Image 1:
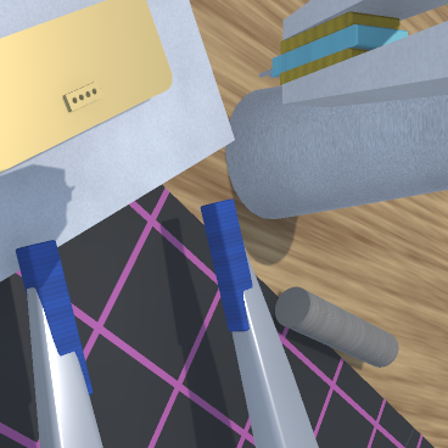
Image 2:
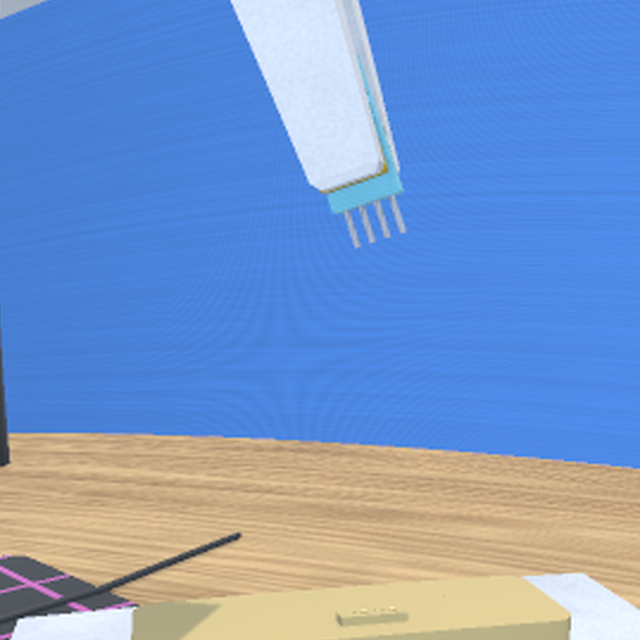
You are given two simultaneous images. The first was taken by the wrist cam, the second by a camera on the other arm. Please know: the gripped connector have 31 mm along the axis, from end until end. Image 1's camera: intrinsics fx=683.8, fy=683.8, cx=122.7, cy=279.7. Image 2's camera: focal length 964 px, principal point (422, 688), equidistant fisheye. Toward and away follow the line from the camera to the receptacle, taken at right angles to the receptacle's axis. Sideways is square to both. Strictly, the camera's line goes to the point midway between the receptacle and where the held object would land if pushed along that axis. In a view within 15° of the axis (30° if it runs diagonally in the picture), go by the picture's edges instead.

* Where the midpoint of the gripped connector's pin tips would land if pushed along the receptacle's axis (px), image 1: (96, 124)
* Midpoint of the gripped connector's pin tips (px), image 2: (380, 240)
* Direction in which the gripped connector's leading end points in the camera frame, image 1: [-0.37, -0.07, 0.93]
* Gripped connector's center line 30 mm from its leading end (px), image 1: (377, 39)

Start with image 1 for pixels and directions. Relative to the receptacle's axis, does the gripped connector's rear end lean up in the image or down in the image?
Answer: Up

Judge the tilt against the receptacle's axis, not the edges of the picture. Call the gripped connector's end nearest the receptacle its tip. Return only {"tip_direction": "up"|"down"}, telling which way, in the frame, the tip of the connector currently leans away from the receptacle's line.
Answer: {"tip_direction": "down"}
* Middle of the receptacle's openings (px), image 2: (371, 610)

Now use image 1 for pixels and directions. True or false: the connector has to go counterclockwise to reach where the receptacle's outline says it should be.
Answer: True.

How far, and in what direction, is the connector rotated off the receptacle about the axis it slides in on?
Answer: 26 degrees clockwise
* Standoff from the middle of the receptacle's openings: 64 mm
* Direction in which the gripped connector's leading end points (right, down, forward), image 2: [0.29, 0.89, 0.35]
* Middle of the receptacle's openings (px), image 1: (84, 95)

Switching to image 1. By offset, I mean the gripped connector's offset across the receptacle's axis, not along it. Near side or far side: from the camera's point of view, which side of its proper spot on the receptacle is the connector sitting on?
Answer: Far side

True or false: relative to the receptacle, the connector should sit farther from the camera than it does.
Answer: False

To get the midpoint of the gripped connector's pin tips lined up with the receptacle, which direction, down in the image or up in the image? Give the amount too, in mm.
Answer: Up, 9 mm

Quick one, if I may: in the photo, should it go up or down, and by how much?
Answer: Up, 9 mm
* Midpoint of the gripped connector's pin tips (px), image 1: (276, 76)

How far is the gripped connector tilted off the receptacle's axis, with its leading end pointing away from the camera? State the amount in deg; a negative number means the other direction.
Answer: 17

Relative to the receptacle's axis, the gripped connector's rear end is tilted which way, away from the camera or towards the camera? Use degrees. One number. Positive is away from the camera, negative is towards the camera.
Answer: -17
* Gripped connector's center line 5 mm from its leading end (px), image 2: (371, 210)
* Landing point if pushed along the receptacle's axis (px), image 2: (382, 625)
